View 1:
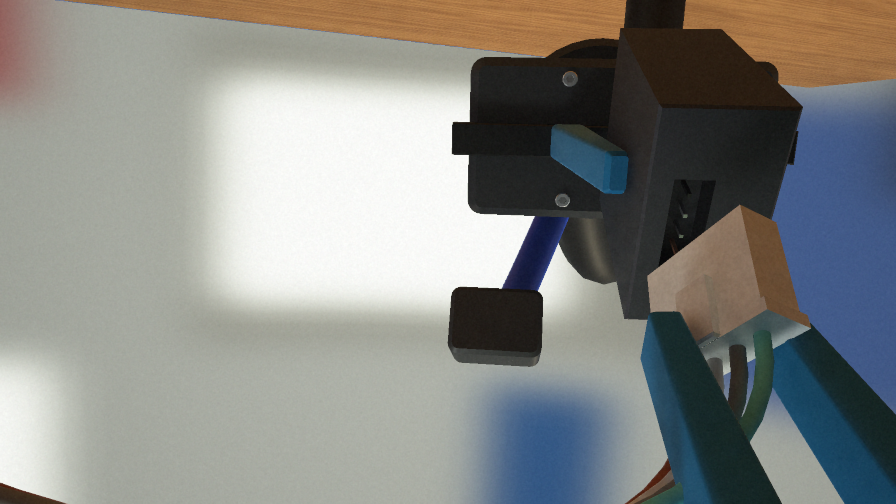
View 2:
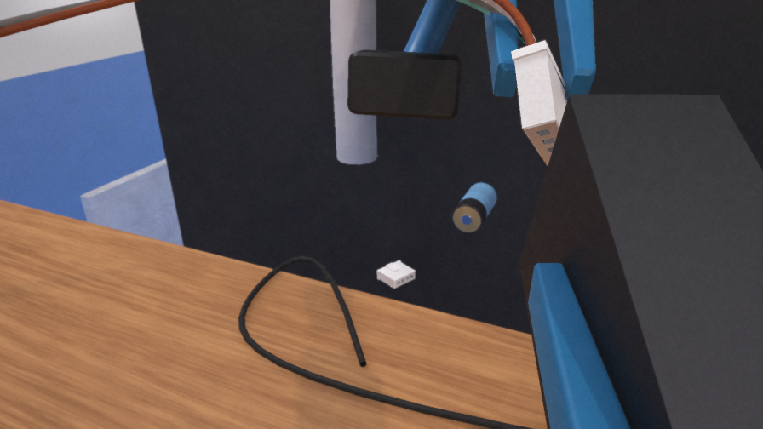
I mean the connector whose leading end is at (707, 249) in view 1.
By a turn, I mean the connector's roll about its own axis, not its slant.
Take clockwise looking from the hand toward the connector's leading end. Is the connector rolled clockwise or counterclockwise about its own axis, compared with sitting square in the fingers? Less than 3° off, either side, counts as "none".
Clockwise
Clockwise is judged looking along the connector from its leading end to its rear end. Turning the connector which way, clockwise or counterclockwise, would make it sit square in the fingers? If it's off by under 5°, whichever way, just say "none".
Clockwise
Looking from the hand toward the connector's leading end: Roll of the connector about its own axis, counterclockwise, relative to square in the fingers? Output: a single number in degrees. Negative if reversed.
-26
